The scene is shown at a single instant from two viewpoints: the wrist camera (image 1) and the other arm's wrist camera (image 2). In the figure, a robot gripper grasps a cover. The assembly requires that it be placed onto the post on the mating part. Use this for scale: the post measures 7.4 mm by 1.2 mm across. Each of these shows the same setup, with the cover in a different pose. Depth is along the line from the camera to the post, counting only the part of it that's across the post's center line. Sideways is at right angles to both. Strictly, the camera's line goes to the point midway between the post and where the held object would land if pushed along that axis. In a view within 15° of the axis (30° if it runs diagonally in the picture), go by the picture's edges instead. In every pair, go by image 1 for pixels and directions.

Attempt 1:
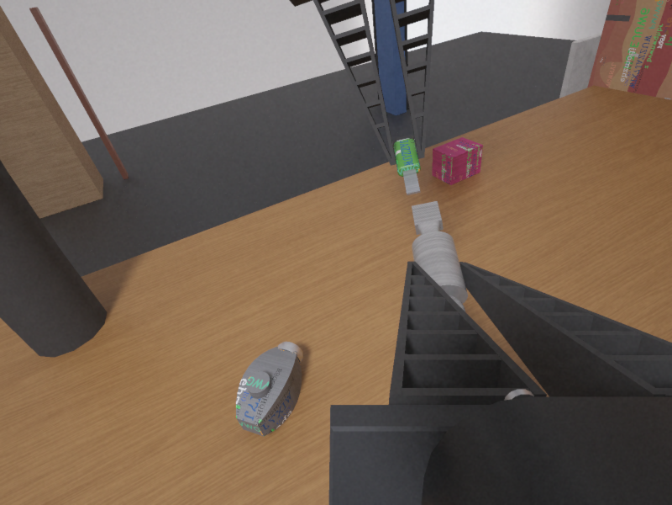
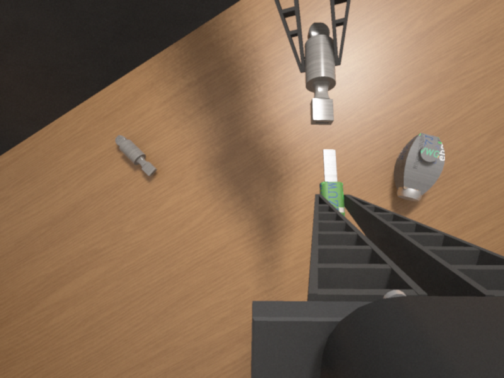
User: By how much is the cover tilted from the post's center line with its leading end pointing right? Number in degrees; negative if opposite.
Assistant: 1
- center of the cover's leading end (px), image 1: [425, 208]
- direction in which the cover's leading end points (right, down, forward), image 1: [0.02, -0.74, 0.68]

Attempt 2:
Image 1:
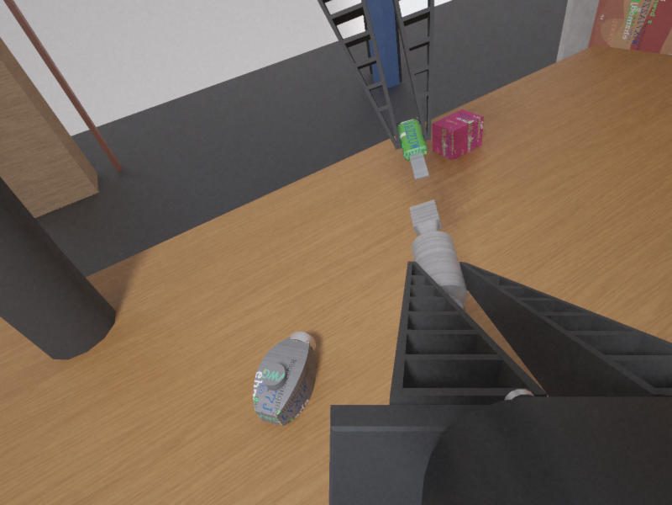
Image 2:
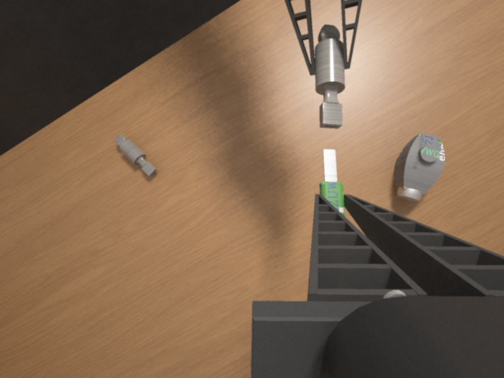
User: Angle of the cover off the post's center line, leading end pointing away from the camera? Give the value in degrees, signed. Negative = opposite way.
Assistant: 3
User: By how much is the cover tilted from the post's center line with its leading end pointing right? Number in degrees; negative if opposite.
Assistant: 1
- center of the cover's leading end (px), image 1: [423, 207]
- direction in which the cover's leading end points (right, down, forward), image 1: [0.00, -0.74, 0.68]

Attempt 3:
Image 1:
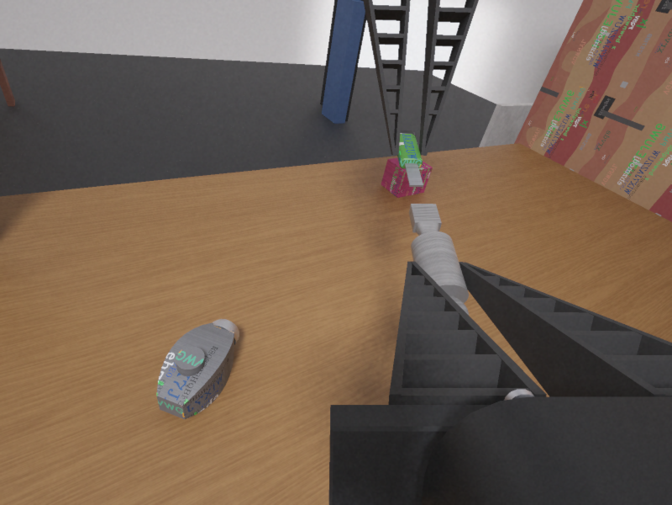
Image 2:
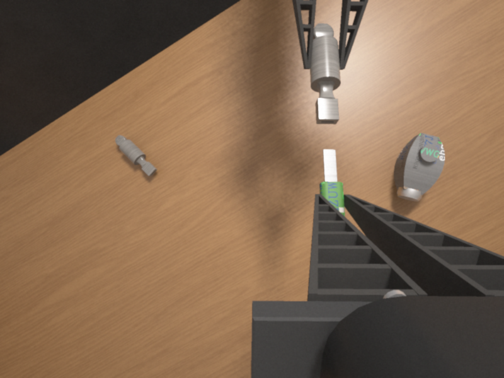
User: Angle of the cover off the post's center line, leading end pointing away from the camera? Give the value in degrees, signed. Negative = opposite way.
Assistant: 0
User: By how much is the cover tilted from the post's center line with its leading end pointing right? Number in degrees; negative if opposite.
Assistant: 0
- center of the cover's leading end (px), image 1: [422, 208]
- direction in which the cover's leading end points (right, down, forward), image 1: [-0.01, -0.73, 0.68]

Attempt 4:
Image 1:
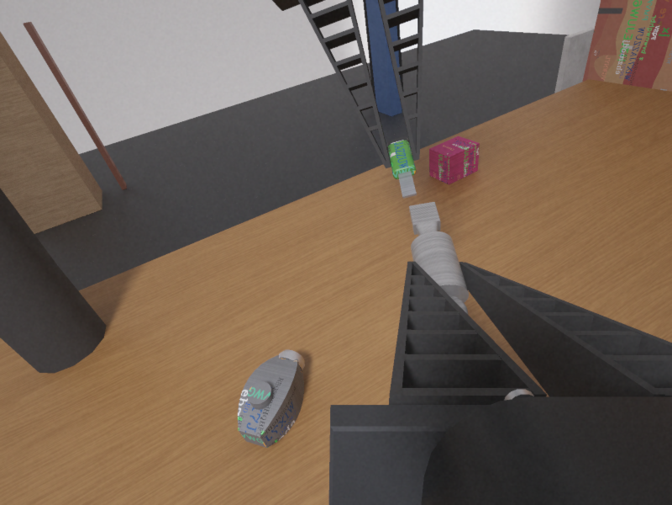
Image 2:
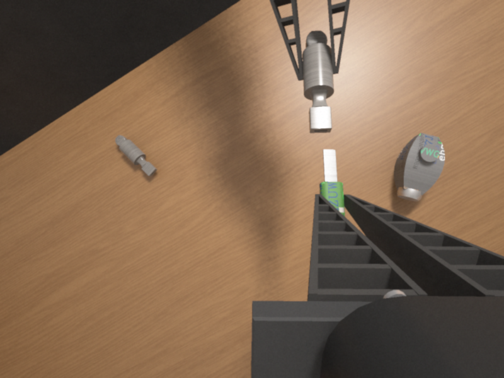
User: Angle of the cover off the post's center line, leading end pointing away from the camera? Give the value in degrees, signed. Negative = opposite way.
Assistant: 0
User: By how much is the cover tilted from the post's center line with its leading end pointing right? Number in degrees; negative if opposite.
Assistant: 0
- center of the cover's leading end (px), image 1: [422, 208]
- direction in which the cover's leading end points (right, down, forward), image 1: [-0.01, -0.73, 0.68]

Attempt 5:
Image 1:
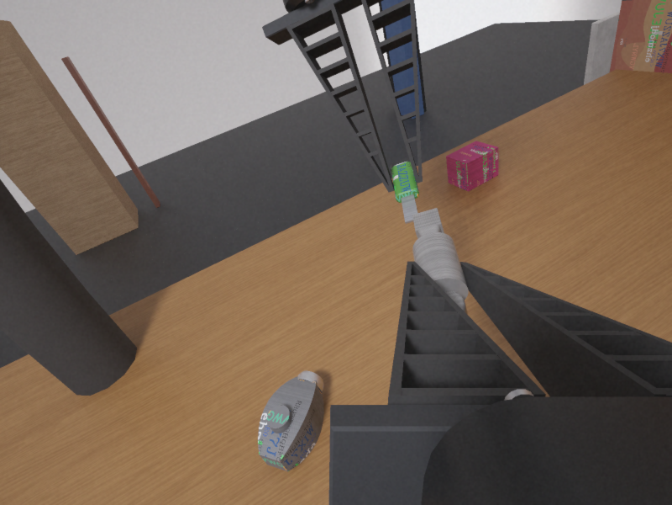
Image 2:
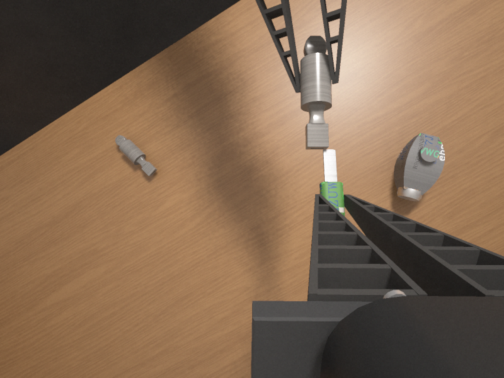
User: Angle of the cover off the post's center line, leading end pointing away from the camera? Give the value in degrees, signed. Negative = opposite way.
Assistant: 7
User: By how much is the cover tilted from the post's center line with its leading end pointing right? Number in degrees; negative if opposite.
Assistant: 0
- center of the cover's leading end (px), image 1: [426, 216]
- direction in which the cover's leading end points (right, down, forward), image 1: [0.05, -0.64, 0.77]
